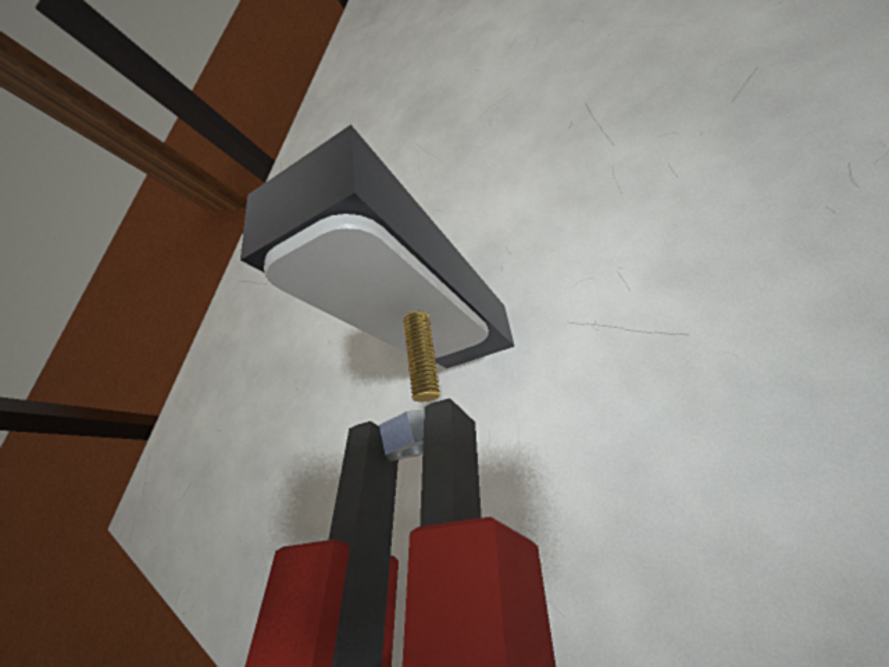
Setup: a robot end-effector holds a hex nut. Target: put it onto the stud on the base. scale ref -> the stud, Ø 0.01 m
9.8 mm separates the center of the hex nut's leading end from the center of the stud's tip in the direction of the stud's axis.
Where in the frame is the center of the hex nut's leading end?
[408, 420]
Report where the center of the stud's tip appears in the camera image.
[426, 398]
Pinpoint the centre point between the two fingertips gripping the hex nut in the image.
[411, 420]
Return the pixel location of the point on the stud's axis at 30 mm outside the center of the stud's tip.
[439, 495]
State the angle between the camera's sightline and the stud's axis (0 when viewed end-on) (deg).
74.2 degrees
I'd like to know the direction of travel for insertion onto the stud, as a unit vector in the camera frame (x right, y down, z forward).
[-0.15, -0.89, 0.43]
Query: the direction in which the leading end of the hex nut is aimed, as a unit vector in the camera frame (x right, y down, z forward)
[-0.28, -0.84, 0.47]
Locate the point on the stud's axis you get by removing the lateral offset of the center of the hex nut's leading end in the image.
[430, 427]
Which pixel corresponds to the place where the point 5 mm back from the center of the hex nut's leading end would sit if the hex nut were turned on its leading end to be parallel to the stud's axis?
[410, 438]
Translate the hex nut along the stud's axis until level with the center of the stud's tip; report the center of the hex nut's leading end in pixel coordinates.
[405, 387]
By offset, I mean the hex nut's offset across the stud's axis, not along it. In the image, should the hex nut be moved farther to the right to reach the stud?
Yes
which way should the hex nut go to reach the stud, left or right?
right
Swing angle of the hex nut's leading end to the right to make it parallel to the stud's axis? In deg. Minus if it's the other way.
8.0
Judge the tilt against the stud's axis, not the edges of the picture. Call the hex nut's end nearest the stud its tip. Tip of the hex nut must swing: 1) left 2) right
2
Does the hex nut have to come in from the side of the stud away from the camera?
No
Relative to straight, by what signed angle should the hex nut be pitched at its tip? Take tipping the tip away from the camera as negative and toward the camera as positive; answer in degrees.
+3.6°
